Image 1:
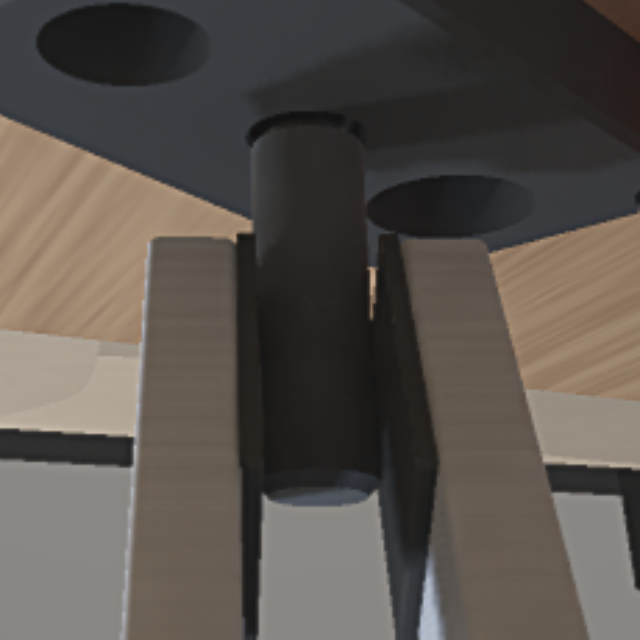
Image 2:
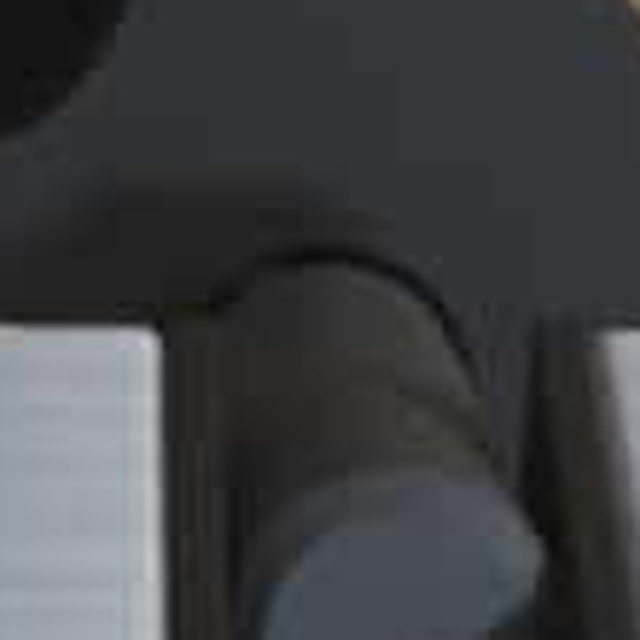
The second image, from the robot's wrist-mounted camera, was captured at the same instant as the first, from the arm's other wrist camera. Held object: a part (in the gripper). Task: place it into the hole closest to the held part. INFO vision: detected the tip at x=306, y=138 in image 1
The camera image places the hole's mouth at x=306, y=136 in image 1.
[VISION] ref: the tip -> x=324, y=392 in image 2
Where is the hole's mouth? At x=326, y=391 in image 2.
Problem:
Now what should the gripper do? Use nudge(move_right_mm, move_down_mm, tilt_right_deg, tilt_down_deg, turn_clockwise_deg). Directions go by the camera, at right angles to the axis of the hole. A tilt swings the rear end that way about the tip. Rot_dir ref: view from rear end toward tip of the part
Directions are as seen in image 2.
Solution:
nudge(0.1, 0.0, 0, 0, 0)

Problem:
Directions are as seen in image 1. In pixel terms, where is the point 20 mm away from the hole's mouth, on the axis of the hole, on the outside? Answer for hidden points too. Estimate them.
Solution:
x=312, y=311

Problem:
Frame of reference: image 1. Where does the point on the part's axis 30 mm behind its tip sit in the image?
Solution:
x=315, y=410

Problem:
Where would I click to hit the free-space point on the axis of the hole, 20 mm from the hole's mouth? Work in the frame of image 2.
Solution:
x=357, y=509

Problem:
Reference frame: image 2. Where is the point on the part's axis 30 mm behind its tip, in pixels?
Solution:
x=380, y=585

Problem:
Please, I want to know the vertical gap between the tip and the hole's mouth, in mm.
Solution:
0.2 mm

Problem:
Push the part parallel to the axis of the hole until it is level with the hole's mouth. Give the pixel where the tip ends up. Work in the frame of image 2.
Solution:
x=324, y=391

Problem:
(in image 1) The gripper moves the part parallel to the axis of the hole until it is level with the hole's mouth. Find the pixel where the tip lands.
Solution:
x=306, y=136

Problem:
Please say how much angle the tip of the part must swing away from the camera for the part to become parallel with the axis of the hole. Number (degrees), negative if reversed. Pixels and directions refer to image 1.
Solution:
0
